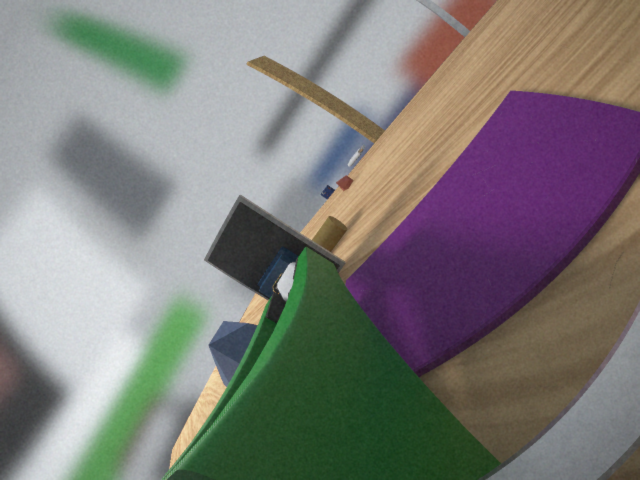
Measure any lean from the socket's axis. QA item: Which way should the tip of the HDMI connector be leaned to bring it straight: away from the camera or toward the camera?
The tip should be leaned 19.3° toward the camera.
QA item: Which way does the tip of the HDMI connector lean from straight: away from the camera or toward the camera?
The tip leans 19.3° away from the camera.
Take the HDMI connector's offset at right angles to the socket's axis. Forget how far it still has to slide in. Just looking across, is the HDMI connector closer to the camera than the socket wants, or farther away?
closer
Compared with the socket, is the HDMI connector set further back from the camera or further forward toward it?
Further forward
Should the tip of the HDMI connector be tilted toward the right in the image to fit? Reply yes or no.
yes
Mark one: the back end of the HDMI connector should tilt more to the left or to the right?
left
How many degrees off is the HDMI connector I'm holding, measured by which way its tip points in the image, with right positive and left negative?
-7.7°
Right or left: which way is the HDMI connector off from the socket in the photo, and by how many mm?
Right, 2.4 mm
